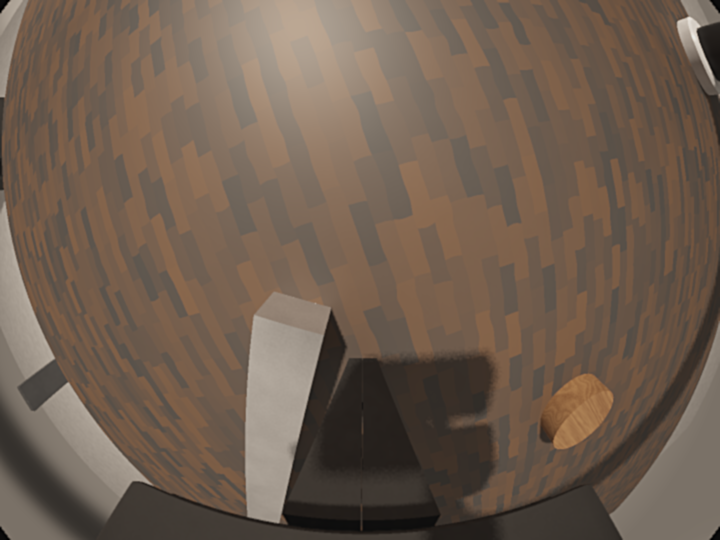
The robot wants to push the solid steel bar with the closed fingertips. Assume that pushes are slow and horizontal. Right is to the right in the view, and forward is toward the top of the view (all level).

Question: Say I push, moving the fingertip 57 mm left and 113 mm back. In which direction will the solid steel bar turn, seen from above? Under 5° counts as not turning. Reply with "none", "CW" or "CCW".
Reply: none

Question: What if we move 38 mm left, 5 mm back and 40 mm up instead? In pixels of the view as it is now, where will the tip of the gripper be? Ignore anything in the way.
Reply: (267, 433)
